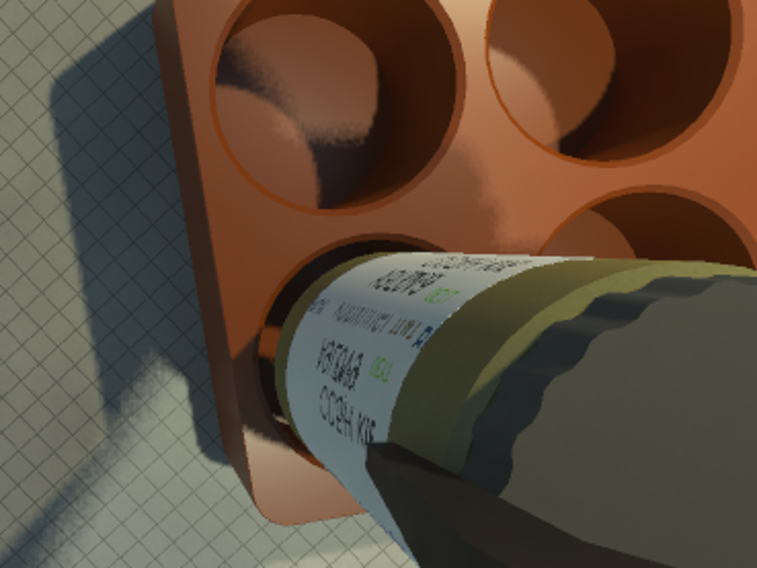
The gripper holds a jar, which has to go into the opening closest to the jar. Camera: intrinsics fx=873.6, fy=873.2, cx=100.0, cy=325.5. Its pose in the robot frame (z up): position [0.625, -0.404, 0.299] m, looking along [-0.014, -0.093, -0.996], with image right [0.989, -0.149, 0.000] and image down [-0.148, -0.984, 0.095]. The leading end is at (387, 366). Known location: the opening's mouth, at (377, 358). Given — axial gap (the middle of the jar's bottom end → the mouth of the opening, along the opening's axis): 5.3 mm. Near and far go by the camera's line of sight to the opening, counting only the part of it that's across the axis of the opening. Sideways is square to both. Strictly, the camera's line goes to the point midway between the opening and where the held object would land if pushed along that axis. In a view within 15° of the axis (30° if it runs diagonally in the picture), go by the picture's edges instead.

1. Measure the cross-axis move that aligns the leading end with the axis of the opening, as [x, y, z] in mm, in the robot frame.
[-0.9, 1.8, 0.0]
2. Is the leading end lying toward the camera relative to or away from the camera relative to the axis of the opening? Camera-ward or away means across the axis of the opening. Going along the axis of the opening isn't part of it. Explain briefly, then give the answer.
Leading end at (387, 366), opening at (377, 358)
Gap along the axis ≈ 5.3 mm
Pushed straight in, it lands at (381, 364)
Its miss has a component of 5.9 px away from the camera
Scale that way ≈ 3.37 px/mm
Offset = 5.9 / 3.37 = 1.8 mm
Final answer: away
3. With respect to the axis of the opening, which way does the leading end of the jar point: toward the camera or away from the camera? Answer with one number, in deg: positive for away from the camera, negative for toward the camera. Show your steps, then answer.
Leading end at (387, 366)
50 mm back along its center line: (455, 397)
If it were straight, that would be at (458, 397)
The difference has a component of 3.1 px toward the camera
At about 4.28 px/mm, that's 3.1 / 4.28 = 0.7 mm
Its rear end leans asin(0.7 / 50) = 1° that way, so its leading end points away from the camera
Final answer: 1
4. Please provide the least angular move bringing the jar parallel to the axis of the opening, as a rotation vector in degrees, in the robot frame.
[0, 1, 0]
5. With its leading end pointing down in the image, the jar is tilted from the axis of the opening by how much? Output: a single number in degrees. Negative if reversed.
0
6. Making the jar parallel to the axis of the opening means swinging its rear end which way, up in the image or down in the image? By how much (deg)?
0°
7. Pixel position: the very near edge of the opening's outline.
(269, 312)
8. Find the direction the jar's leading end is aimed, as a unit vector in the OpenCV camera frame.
[0.02, -0.09, 1.00]
